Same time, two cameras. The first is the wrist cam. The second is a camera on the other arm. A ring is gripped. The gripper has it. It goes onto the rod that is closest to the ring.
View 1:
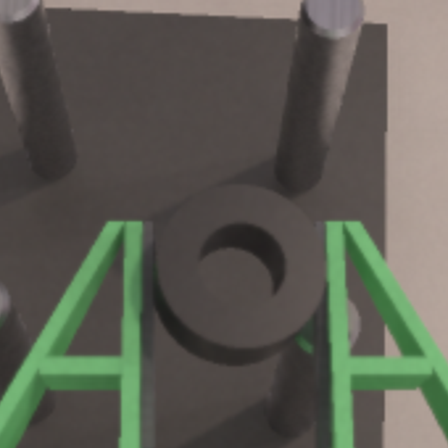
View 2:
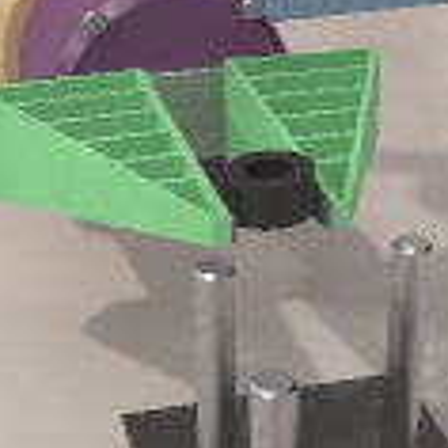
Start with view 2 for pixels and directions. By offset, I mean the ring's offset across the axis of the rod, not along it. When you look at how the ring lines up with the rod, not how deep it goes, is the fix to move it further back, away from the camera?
No
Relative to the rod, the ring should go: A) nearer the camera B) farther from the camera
A
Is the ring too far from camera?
Yes
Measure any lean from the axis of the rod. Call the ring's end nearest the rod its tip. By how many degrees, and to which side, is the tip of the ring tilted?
5° to the right
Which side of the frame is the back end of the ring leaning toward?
Left
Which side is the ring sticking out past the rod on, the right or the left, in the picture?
right
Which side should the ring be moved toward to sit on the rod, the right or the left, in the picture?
left
